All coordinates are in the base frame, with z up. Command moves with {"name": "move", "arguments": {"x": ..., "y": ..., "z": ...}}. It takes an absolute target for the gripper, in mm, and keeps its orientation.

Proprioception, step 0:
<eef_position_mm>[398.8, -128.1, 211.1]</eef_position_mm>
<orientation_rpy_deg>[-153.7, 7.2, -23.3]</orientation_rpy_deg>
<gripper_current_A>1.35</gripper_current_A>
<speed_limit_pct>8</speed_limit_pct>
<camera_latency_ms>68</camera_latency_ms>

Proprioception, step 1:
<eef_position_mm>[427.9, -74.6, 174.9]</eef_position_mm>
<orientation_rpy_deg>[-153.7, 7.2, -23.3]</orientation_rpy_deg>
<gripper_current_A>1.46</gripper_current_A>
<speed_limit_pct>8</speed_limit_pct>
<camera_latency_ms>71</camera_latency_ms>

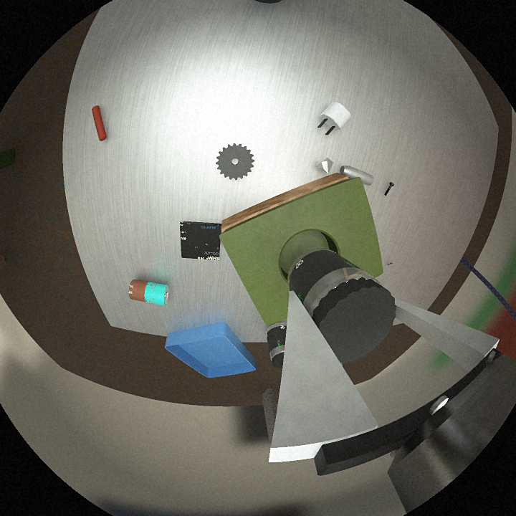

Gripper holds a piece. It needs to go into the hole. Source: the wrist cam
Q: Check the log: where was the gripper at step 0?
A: [398.8, -128.1, 211.1]
